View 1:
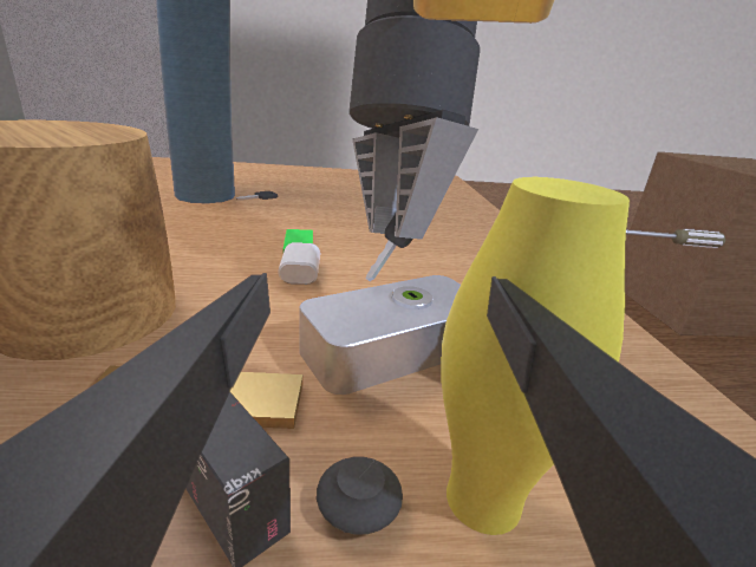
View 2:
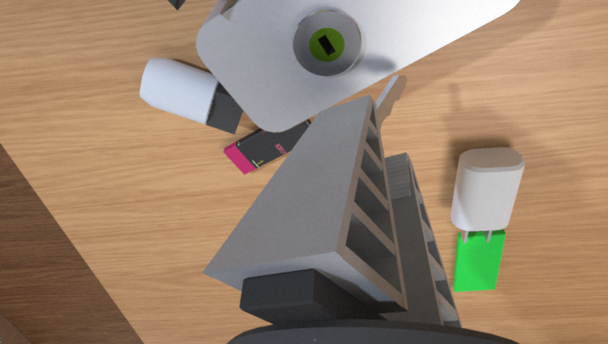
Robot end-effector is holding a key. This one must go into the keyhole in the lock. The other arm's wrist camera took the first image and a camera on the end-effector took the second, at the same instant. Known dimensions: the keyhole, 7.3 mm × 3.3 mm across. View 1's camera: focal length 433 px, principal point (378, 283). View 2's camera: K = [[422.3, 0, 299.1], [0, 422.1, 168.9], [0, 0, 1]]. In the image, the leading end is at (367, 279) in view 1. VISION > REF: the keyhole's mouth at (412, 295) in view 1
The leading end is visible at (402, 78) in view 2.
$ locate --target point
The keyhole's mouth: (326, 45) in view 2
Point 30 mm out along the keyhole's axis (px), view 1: (418, 249)
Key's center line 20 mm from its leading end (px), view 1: (385, 253)
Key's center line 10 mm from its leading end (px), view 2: (391, 95)
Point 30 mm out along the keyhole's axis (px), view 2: (327, 85)
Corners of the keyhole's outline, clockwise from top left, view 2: (317, 39), (325, 34), (335, 51), (327, 55)
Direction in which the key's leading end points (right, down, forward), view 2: [0.51, -0.73, 0.45]
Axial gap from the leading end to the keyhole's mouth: 2.2 mm
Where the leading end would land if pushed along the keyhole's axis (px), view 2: (402, 75)
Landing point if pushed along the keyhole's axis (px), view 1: (367, 283)
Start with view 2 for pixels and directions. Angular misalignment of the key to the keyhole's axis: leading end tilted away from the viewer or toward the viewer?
Toward
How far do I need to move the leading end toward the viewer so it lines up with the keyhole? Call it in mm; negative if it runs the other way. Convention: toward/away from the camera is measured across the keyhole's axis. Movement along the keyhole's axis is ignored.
17.8
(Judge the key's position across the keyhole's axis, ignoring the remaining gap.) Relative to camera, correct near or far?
Near
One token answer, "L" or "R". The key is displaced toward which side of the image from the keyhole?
R
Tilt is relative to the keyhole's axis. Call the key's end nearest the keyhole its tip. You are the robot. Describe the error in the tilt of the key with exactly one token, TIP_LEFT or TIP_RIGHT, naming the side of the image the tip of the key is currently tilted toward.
TIP_RIGHT
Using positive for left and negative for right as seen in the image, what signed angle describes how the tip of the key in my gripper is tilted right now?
-32°
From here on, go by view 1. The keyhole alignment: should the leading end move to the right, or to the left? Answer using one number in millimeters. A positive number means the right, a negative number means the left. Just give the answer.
28.5
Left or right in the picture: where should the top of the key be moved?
Left
